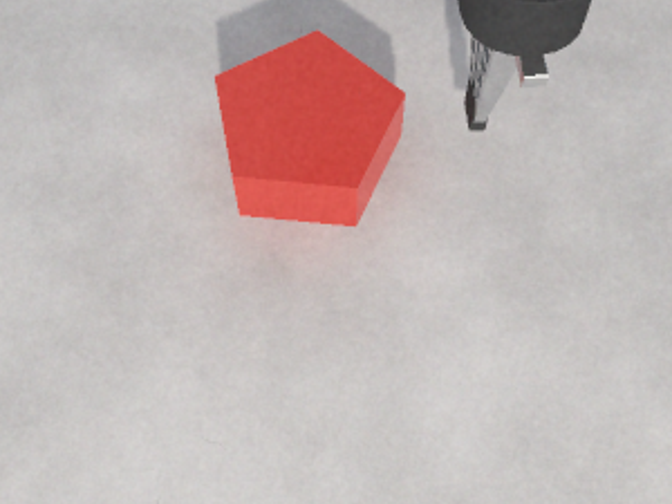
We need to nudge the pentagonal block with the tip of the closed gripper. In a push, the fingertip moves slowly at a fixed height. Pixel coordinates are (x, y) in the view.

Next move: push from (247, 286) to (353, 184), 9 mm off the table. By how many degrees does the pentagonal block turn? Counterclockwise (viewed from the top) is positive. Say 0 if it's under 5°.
31
